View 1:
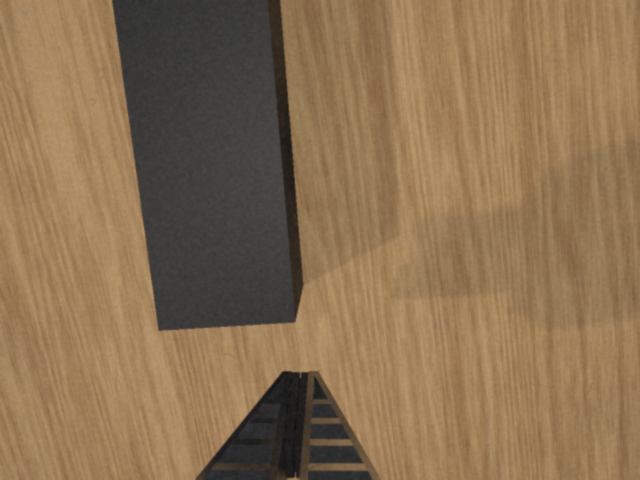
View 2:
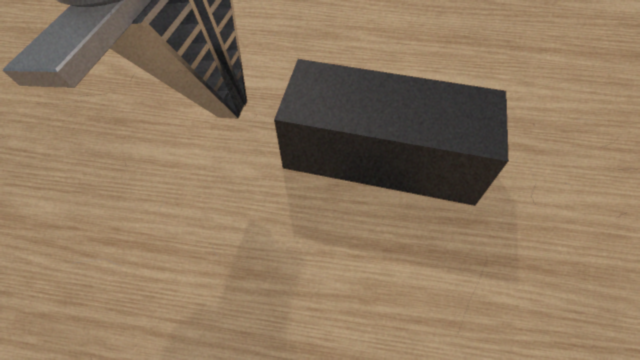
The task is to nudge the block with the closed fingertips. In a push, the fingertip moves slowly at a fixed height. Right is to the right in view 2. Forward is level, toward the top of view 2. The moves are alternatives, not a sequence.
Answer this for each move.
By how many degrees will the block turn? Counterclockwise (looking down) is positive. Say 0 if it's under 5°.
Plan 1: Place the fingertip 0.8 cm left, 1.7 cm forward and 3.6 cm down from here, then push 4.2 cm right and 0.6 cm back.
0
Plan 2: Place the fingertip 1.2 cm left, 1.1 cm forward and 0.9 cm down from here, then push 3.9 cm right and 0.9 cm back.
0
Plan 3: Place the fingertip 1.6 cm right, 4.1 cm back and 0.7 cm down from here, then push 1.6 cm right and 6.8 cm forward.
-30
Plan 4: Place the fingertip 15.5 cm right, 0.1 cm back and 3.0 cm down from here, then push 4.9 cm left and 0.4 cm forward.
0
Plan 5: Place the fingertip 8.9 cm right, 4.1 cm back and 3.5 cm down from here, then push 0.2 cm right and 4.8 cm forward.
24
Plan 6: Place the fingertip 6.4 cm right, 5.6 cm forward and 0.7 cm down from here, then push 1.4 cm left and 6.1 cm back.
37
